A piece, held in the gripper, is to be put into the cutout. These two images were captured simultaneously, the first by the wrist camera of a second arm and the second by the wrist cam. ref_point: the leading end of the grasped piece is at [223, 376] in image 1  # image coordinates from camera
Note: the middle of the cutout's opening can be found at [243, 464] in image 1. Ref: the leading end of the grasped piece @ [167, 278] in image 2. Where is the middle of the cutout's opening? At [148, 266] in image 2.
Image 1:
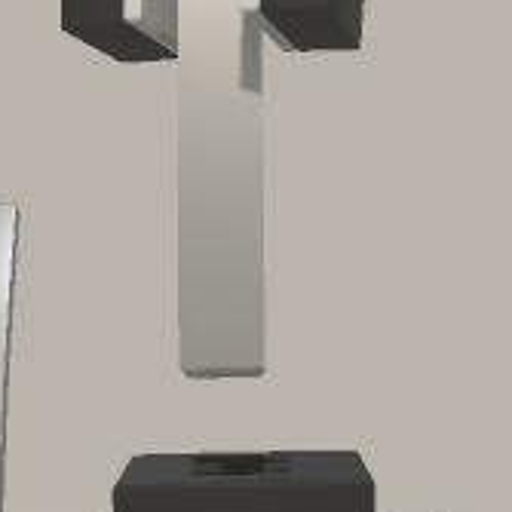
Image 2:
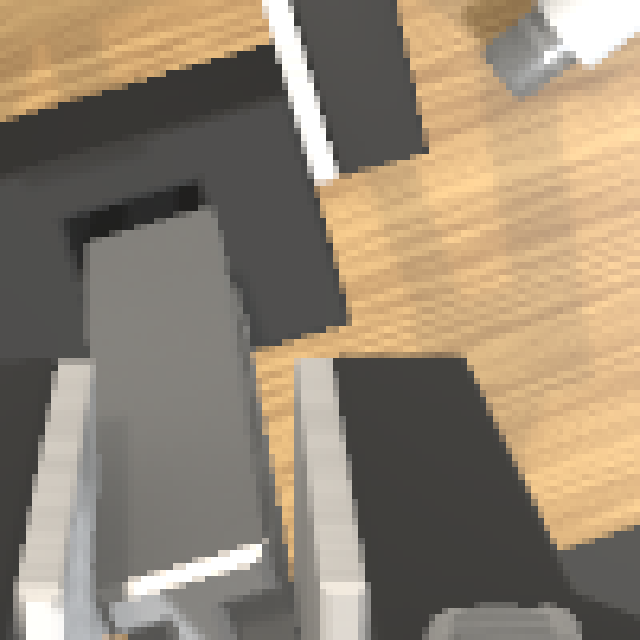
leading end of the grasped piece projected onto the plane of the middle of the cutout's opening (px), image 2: [169, 247]
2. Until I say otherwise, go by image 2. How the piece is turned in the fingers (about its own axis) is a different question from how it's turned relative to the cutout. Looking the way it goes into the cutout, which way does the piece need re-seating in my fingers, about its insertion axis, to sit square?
Clockwise
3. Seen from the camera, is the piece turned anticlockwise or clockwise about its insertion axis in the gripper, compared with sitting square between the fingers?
Anticlockwise
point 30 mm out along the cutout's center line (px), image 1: [240, 232]
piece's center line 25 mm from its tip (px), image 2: [179, 404]
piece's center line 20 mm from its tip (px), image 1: [221, 221]
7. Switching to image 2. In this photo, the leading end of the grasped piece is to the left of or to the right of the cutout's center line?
right
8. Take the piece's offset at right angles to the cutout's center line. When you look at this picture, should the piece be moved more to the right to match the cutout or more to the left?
left
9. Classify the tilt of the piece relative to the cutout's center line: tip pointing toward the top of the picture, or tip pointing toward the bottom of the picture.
up
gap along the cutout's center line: 11.7 mm
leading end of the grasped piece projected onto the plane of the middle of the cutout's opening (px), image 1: [225, 466]
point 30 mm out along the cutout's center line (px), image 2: [139, 357]
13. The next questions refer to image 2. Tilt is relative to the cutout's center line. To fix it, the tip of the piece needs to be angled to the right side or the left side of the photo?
It needs to be angled to the right side.
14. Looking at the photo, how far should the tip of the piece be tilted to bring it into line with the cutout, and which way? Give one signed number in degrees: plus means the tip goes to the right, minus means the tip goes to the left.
3°
